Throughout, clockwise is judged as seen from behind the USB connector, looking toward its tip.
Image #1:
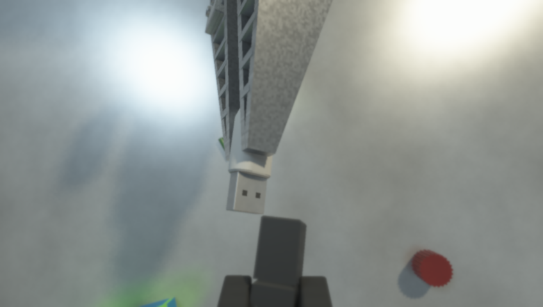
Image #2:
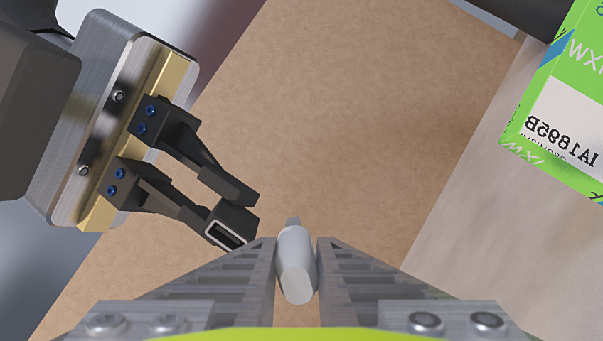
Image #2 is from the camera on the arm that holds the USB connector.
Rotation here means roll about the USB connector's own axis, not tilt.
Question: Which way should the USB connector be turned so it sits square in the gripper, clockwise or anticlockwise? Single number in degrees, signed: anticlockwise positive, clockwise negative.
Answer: -15
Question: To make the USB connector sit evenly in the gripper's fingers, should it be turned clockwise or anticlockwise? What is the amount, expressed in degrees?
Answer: Clockwise, 15 degrees
